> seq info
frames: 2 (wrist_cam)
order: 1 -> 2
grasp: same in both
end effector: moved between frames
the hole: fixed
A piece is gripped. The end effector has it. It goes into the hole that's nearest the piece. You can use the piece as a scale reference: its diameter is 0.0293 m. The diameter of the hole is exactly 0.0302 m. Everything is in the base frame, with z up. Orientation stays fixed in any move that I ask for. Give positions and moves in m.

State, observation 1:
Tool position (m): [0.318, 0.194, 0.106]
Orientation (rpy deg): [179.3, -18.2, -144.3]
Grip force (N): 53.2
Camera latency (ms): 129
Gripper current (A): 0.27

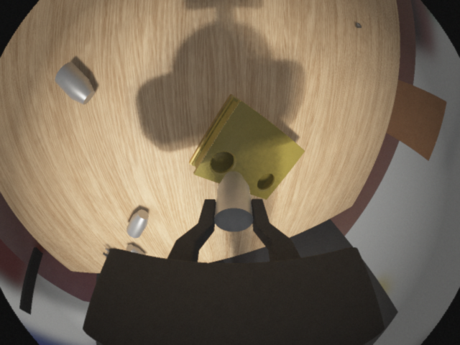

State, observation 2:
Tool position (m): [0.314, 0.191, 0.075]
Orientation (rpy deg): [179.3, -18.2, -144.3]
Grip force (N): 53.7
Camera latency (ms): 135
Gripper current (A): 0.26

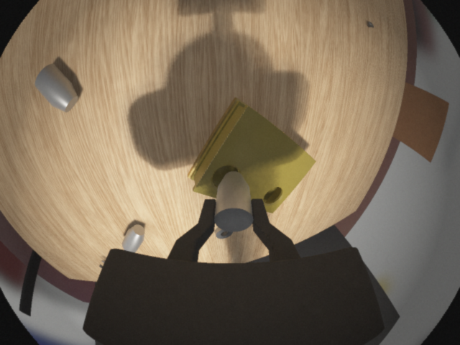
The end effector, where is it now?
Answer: [0.314, 0.191, 0.075]
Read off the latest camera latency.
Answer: 135 ms
